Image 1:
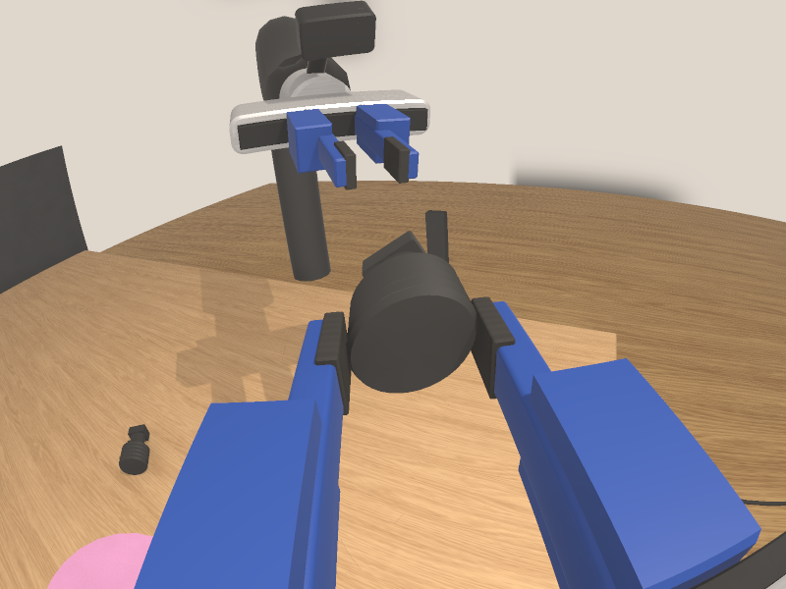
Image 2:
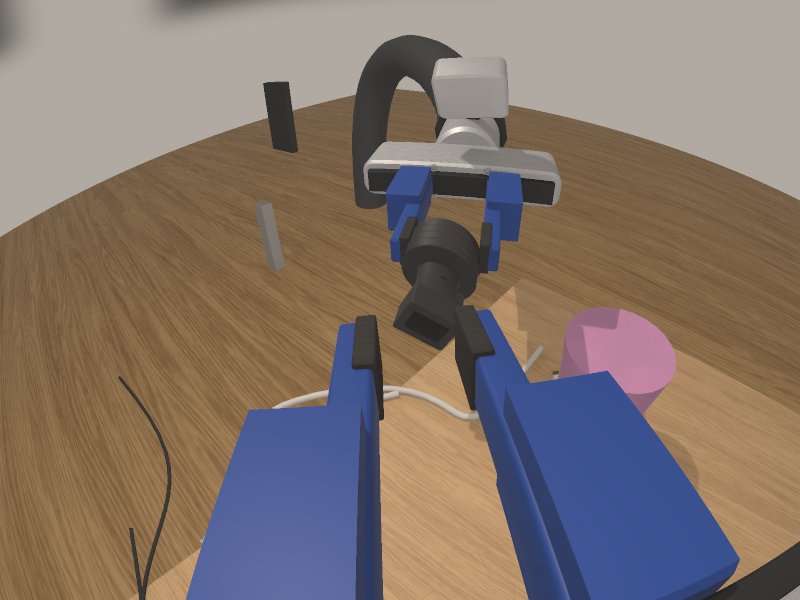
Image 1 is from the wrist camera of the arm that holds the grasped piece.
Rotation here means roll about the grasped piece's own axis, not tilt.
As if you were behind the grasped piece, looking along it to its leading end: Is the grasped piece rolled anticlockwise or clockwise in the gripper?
Anticlockwise

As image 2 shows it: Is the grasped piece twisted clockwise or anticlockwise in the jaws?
Clockwise
